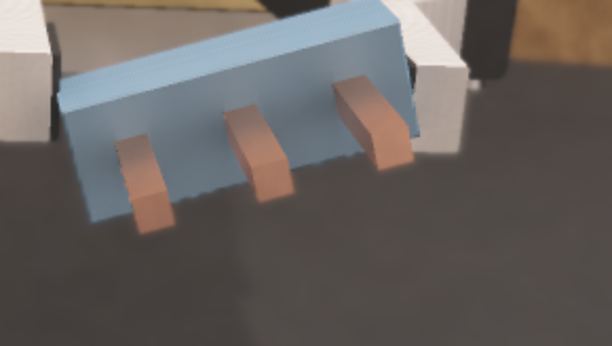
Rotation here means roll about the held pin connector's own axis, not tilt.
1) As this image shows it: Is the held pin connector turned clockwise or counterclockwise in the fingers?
Counterclockwise
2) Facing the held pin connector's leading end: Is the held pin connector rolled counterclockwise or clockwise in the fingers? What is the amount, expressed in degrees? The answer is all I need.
Counterclockwise, 17 degrees
